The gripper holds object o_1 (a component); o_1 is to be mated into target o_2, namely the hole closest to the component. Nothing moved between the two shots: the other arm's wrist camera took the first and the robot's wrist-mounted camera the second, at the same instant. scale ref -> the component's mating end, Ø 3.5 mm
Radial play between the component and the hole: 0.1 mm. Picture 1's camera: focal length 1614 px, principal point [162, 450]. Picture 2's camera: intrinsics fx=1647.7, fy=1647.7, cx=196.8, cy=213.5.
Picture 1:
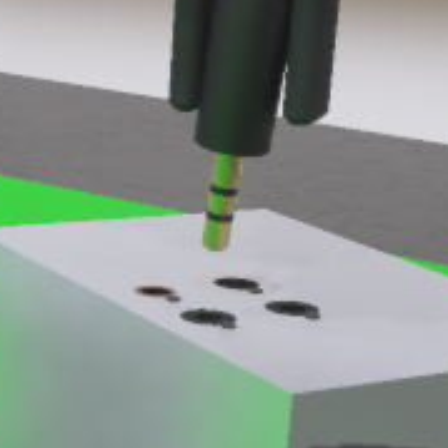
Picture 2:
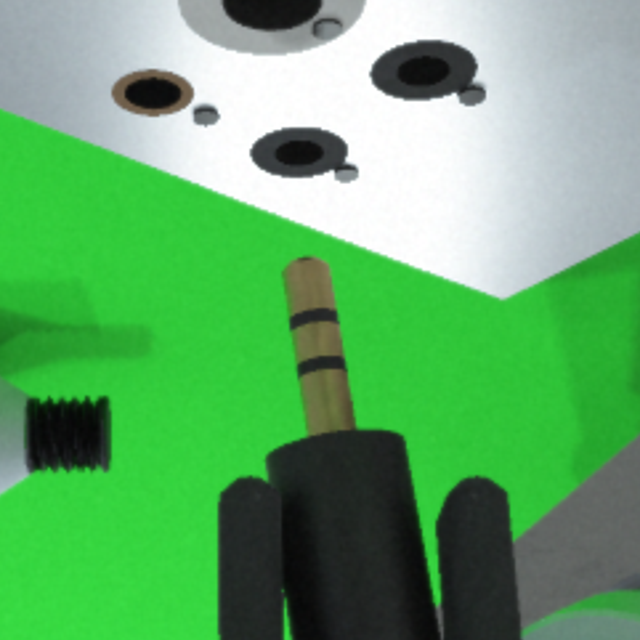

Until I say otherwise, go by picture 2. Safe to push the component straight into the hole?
Not yet. Tilt the component's rear end 7 deg left and 6 deg towards the camera, pivoting on its tip. Then guide it straight in.
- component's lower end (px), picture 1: [214, 248]
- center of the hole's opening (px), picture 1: [208, 317]
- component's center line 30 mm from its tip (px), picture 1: [253, 15]
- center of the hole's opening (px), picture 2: [299, 152]
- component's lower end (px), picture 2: [304, 263]
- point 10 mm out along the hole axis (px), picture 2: [303, 271]
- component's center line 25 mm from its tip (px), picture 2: [361, 611]
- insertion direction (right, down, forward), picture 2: [0.00, -0.87, 0.49]
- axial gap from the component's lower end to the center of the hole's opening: 9.3 mm
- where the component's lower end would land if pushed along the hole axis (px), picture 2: [300, 153]
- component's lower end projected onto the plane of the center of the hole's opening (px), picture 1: [209, 317]
